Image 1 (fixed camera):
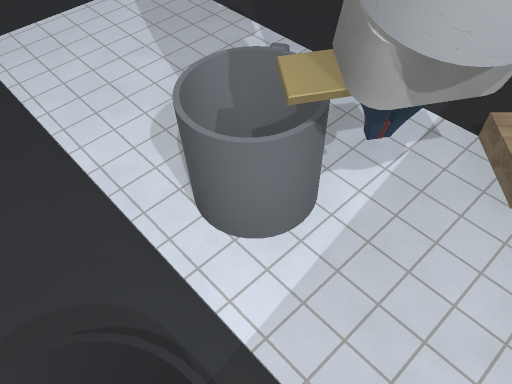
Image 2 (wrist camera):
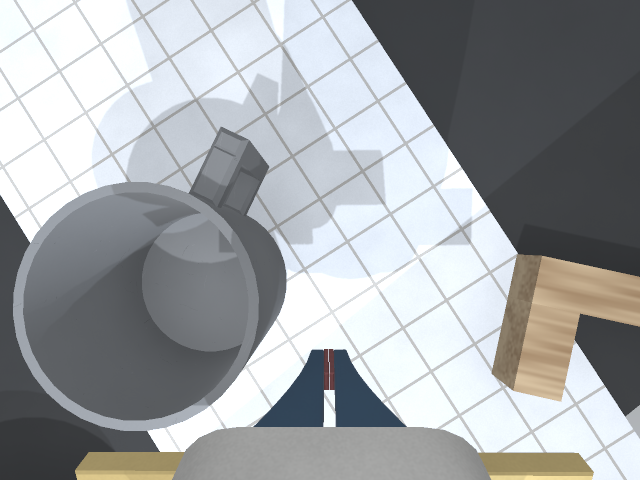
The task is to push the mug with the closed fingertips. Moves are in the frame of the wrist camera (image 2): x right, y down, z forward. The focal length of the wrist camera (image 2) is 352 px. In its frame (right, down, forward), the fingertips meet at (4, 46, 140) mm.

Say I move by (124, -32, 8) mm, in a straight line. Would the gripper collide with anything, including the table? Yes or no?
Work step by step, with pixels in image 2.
Path of the gripper's tip: (328, 356) to (622, 273)
Height above the table: 57 mm to 47 mm
Nothing is in the way.
Answer: No

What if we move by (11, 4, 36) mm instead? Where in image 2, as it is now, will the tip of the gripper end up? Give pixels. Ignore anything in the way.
(348, 339)

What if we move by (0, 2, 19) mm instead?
(327, 346)

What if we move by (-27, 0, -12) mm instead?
(254, 367)

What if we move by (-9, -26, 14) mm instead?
(307, 286)

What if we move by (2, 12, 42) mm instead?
(330, 353)
